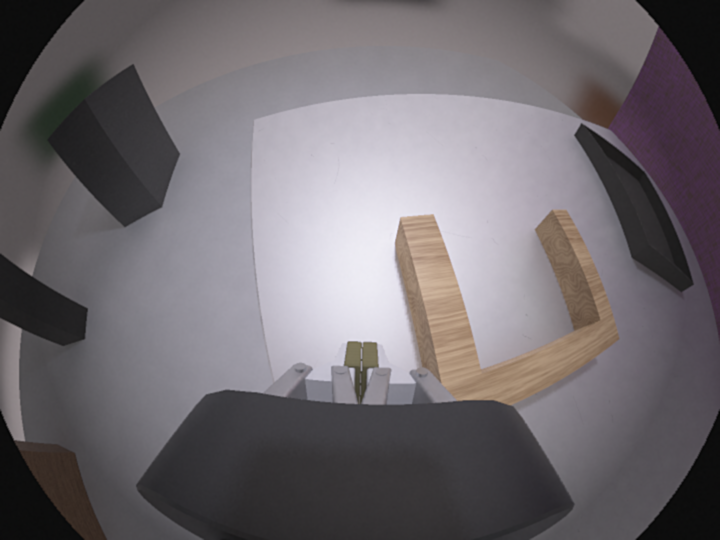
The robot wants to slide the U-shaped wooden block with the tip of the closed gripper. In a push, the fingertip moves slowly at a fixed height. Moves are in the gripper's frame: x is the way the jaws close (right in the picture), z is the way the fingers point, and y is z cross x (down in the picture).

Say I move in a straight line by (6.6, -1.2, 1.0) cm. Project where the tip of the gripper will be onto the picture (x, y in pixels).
(485, 332)

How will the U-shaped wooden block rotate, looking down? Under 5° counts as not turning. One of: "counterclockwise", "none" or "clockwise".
none

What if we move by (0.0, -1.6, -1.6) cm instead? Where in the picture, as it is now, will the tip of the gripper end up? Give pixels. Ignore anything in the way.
(361, 354)

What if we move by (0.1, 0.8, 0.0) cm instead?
(362, 375)

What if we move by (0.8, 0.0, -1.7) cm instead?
(378, 387)

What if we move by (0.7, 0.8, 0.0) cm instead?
(374, 376)

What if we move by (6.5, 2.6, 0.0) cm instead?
(473, 396)

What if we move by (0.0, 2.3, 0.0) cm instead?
(359, 397)
